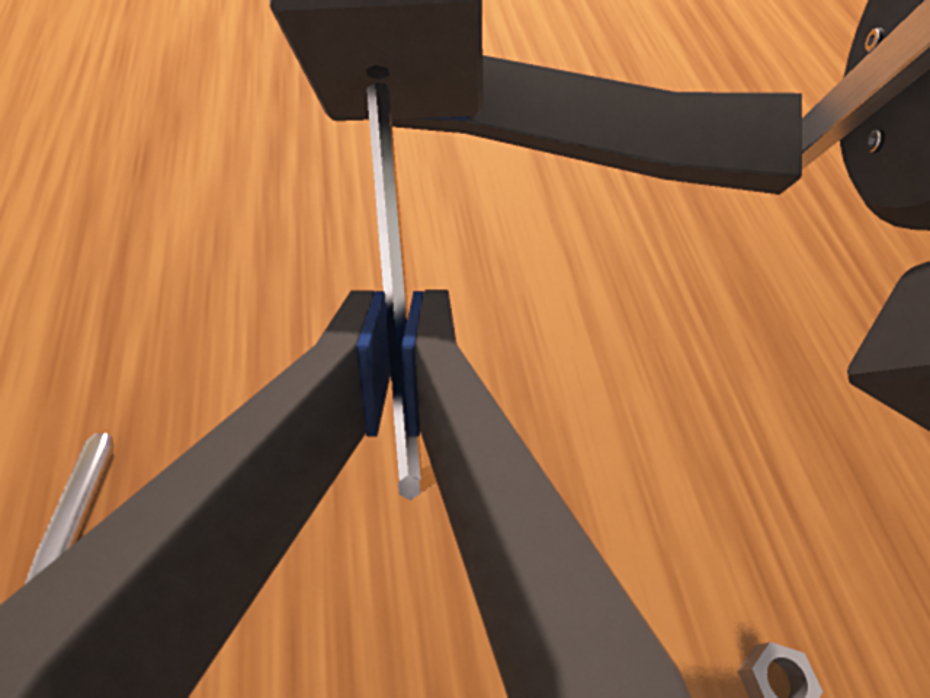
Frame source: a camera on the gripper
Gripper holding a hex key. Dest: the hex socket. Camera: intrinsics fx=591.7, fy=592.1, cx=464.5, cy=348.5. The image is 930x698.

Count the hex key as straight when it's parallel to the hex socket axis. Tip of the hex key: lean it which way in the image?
Right
